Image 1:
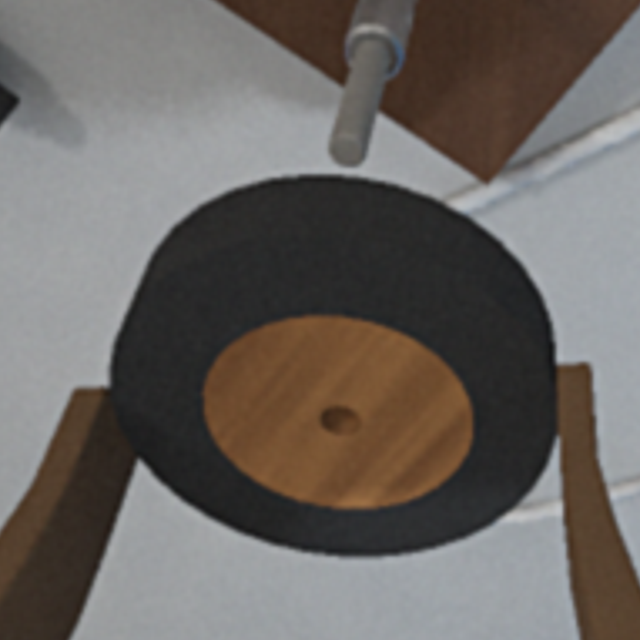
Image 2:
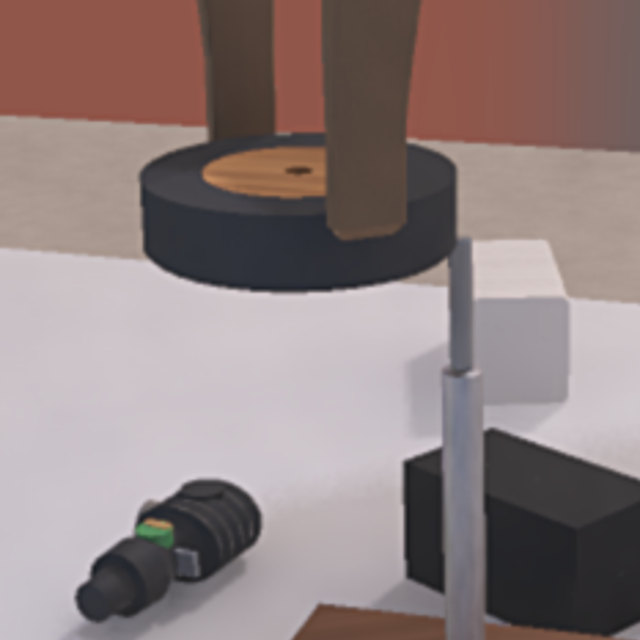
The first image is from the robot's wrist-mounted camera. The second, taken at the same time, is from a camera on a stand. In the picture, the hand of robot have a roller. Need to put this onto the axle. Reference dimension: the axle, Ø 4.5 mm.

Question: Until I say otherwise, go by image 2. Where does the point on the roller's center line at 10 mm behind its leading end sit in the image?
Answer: (299, 189)

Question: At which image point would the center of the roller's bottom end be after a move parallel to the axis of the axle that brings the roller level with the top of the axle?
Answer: (300, 253)

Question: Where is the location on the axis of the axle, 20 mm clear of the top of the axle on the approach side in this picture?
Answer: (459, 127)

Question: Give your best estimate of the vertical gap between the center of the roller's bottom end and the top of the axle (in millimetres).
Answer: 1.5

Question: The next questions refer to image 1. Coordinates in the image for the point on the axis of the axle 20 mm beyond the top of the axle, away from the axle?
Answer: (318, 254)

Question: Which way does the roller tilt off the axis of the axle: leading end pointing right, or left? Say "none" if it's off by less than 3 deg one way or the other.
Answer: none

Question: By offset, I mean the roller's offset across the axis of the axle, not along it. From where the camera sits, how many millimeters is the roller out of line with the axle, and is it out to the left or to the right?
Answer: 6.3 mm, to the right

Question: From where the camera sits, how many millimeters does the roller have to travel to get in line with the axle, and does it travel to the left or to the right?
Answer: 6.3 mm, to the left

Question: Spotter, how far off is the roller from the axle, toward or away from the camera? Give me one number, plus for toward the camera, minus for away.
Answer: -28.7 mm

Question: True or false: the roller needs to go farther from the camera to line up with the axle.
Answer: False

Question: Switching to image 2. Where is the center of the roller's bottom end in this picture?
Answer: (300, 245)

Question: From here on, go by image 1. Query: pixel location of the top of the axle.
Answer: (346, 152)

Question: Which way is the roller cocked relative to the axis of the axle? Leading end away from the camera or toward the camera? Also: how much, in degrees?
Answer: 1 deg away

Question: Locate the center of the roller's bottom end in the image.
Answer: (352, 352)

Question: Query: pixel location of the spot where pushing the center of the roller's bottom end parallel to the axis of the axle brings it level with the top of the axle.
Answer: (354, 345)

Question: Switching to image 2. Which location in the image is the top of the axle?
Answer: (460, 237)

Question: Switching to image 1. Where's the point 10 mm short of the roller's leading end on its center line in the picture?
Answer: (344, 403)

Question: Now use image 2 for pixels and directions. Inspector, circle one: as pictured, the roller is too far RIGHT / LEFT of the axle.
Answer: Left

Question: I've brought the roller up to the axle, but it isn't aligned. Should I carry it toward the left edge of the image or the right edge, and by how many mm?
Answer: The right edge, 28.5 mm
